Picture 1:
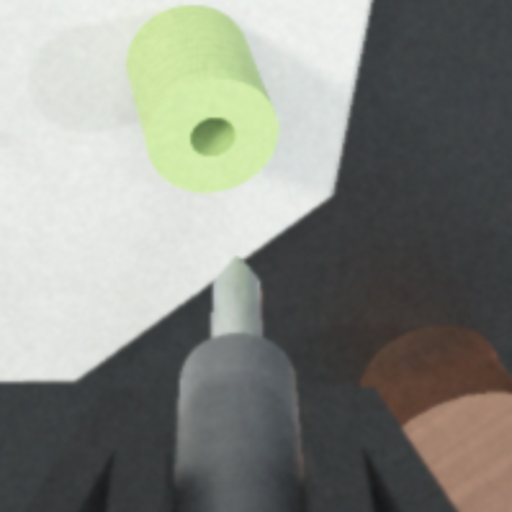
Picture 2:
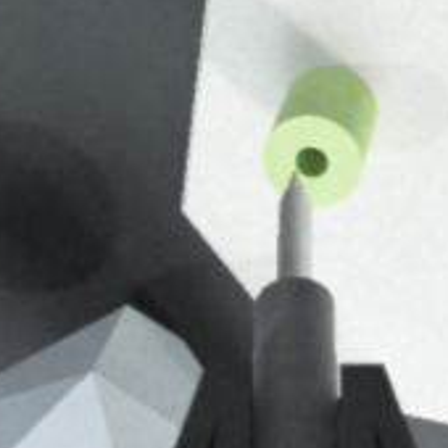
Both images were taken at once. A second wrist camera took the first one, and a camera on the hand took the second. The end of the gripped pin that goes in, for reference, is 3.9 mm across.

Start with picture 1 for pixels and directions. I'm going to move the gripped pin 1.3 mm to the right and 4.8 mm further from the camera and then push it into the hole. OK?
No. That move goes the wrong way. Swing the gripped pin's rear end 6.8° to the right and 13.7° further from the camera, pivoting on its tip. Move the gripped pin 1.3 mm to the right and 4.8 mm nearer to the camera. Then push it straight in.
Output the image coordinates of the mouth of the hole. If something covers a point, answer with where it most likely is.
(212, 137)
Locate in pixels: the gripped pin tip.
(236, 258)
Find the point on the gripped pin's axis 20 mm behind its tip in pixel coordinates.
(237, 371)
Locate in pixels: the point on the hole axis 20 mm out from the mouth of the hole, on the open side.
(254, 265)
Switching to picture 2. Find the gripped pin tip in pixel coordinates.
(295, 172)
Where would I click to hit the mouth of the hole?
(311, 162)
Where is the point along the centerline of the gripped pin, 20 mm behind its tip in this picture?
(295, 294)
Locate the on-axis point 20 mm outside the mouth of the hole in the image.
(282, 244)
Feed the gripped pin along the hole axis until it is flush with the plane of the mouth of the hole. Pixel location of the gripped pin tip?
(312, 125)
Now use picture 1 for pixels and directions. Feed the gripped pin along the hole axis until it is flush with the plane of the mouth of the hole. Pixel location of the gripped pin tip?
(212, 181)
